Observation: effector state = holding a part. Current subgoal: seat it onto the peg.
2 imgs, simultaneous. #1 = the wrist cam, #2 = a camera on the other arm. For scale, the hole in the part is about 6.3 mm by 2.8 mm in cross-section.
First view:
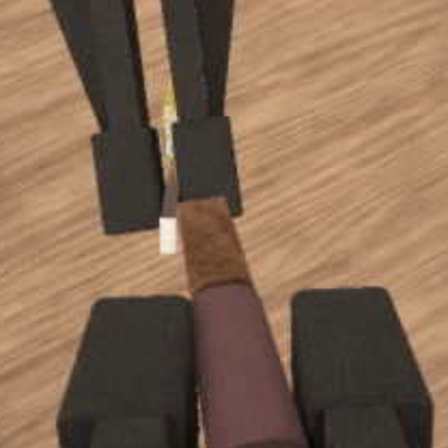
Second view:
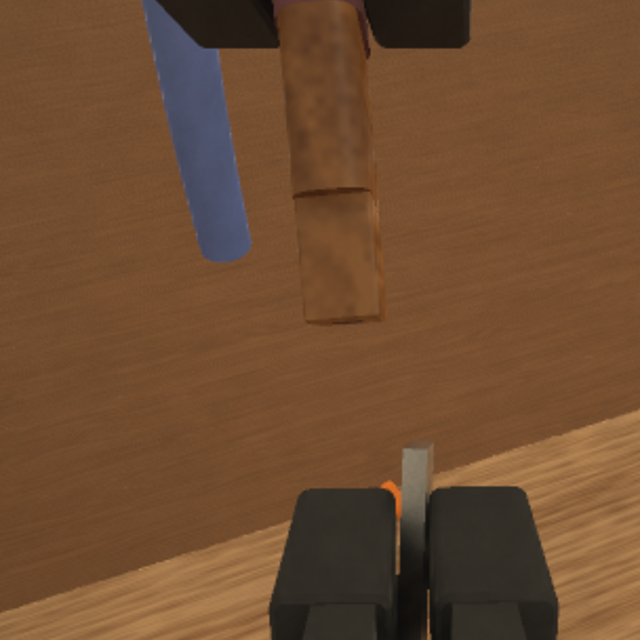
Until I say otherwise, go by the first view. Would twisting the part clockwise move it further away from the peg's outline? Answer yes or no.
No
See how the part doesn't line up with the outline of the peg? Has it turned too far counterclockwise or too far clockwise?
counterclockwise
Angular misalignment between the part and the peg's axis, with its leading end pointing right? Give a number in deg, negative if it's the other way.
-7
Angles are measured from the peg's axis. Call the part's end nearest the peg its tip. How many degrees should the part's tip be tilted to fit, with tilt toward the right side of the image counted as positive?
7°
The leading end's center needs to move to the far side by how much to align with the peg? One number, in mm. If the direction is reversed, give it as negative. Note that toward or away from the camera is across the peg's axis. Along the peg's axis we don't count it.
+7.1
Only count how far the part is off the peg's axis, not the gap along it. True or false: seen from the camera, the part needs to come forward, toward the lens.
False
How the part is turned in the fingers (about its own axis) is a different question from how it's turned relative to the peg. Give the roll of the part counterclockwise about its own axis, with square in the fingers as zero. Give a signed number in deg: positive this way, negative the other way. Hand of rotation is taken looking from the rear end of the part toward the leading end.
+4
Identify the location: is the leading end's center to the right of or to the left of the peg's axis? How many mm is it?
Right, 5.3 mm
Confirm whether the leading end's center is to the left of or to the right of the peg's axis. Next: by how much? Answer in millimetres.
Right, 5.3 mm
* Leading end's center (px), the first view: (205,232)
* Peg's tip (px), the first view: (167,236)
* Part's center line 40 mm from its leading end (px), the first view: (249,436)
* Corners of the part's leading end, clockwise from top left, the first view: (176,202), (224,194), (232,261), (185,268)
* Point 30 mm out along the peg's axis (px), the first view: (148,353)
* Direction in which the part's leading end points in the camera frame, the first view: [-0.14, -0.29, 0.95]
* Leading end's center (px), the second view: (348,322)
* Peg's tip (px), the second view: (419,444)
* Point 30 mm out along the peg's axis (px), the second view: (430,142)
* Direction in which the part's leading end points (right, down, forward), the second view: [0.08, 1.00, -0.03]
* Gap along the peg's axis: 11.7 mm
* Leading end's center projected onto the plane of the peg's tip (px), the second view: (343,451)
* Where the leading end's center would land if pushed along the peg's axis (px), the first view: (207,197)
